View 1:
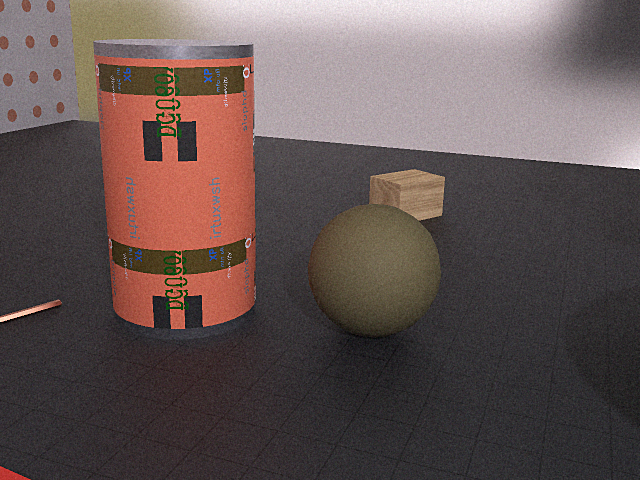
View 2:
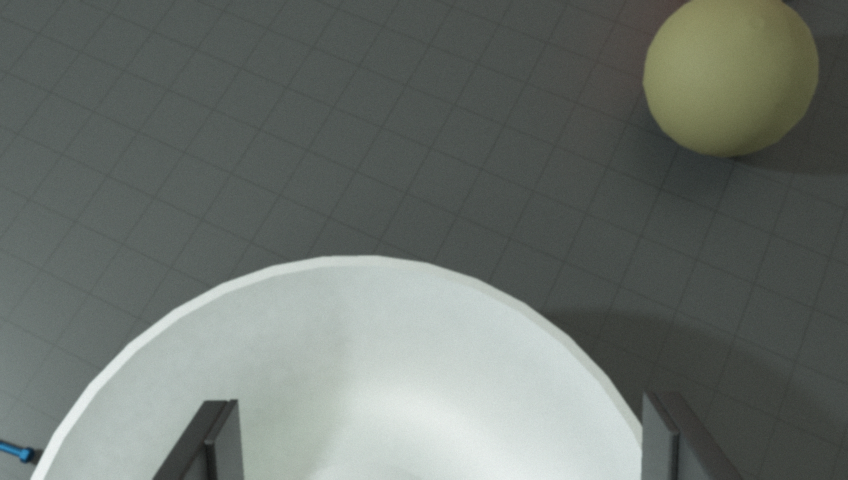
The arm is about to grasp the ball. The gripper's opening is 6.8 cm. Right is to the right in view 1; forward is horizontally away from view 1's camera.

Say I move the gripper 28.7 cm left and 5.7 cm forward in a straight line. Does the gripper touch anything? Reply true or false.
false
